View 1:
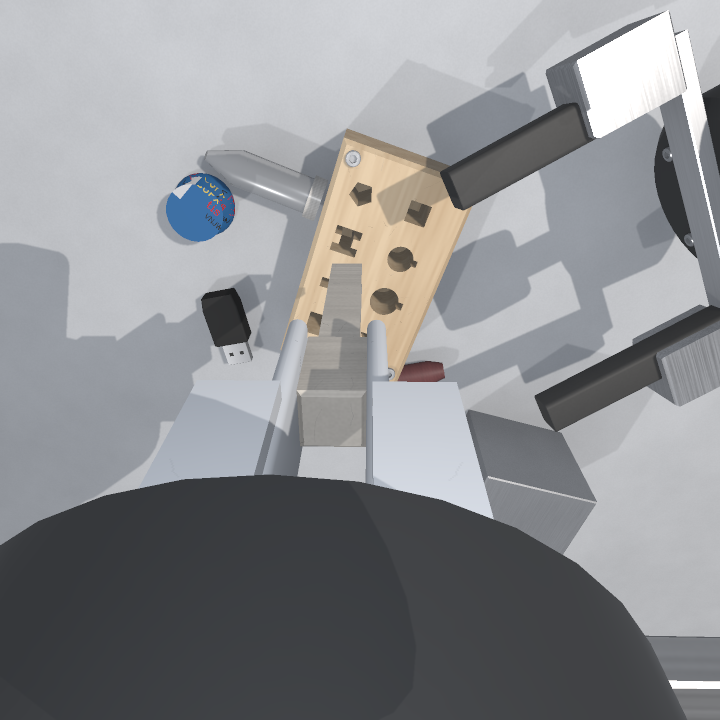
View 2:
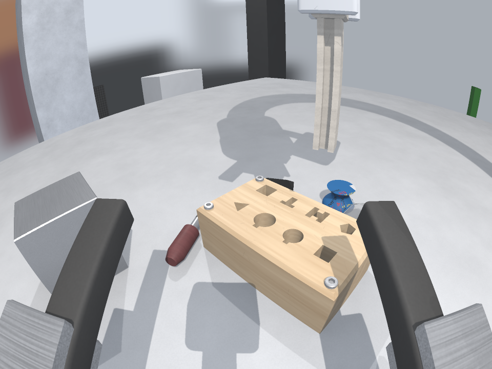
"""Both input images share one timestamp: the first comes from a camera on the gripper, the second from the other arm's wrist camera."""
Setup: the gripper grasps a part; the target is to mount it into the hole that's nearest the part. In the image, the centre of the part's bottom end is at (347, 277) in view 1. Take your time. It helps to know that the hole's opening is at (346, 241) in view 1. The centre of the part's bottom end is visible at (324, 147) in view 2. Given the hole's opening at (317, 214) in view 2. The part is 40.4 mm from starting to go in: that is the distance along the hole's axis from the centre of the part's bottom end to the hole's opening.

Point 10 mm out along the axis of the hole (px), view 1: (345, 248)
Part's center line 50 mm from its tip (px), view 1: (340, 345)
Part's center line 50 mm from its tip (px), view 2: (330, 37)
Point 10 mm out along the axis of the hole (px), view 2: (319, 199)
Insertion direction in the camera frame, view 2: [0.04, 0.86, 0.51]
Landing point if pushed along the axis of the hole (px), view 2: (315, 216)
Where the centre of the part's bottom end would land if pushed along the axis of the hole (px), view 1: (350, 242)
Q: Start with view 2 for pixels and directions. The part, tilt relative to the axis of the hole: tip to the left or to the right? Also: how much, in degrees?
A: 0 deg
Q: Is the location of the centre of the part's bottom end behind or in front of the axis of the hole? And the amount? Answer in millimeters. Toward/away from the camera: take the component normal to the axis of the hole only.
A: In front, 1.8 mm
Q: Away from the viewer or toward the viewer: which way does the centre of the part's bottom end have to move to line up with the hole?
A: Away
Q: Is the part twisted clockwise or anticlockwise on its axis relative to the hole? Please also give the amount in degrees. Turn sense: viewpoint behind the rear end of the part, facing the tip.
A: Anticlockwise, 19 deg
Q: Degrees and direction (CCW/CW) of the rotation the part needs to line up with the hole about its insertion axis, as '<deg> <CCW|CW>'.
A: 19 CW
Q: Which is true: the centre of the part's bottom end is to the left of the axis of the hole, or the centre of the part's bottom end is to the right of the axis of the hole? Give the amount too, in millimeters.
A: Left, 0.8 mm
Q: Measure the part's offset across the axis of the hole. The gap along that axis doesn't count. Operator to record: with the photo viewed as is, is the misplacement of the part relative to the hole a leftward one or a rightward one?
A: Leftward
